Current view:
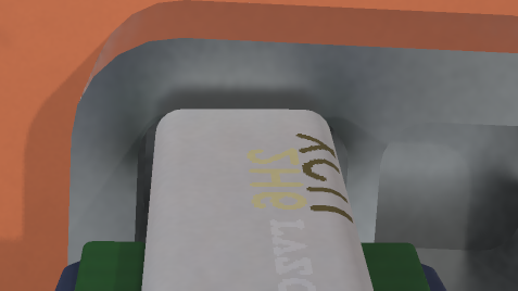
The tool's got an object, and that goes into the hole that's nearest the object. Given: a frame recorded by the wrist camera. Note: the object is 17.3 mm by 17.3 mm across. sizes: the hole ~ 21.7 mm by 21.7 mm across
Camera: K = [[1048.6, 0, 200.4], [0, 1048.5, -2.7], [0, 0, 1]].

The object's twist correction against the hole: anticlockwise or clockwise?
The twist correction is clockwise.
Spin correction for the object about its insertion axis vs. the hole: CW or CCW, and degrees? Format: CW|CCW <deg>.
CW 2
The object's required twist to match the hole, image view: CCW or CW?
CW
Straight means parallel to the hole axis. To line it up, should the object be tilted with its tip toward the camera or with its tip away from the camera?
Tilt it 9° with its tip away from the camera.
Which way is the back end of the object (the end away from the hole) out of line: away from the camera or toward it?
Away from the camera
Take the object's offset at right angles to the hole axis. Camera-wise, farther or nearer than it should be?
Nearer
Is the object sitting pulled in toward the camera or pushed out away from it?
Pulled in toward the camera, 4.0 mm.
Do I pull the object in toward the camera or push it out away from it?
Push it out away from the camera, 4.0 mm.
